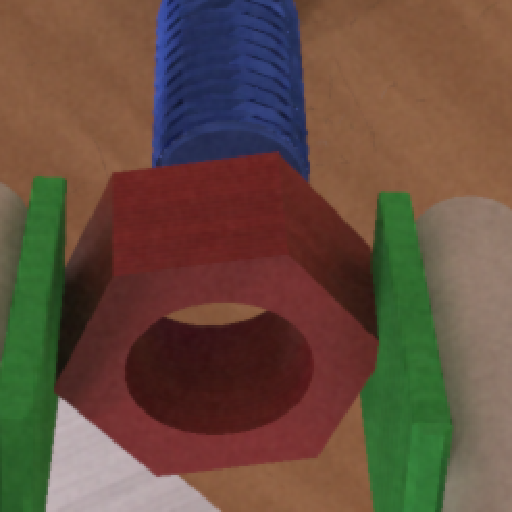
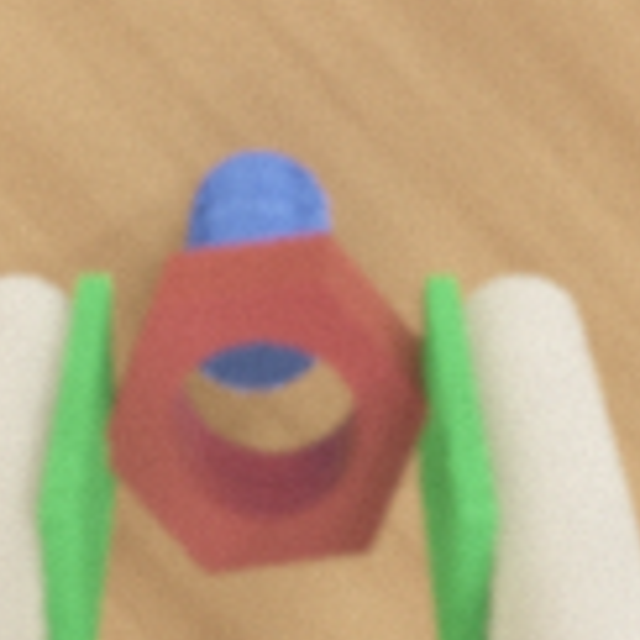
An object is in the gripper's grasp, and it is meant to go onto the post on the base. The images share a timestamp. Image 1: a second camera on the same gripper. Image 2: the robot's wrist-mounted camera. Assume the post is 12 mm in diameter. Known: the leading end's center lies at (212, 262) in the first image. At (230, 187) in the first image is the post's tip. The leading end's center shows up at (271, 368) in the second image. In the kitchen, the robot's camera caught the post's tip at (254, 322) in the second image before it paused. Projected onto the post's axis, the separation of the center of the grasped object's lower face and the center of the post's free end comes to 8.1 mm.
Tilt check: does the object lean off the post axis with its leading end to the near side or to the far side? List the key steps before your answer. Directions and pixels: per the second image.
If it were straight, the object would be seen about 25° from end-on
It's seen about 23° from end-on
Its tail end leans 25 - 23 = 2° to the near side, so its leading end points to the far side
=> far side
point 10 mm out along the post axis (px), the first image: (232, 279)
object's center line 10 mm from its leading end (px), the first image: (219, 368)
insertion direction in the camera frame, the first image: [-0.01, -0.53, 0.85]
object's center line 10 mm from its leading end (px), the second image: (263, 430)
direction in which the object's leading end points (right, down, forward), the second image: [0.05, -0.23, 0.97]
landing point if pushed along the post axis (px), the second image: (272, 321)
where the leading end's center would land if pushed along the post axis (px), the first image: (212, 188)

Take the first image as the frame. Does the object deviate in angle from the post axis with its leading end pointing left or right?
left

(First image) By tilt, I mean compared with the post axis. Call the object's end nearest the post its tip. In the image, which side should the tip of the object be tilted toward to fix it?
Right

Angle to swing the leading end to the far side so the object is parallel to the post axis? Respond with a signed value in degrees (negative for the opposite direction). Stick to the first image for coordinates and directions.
2
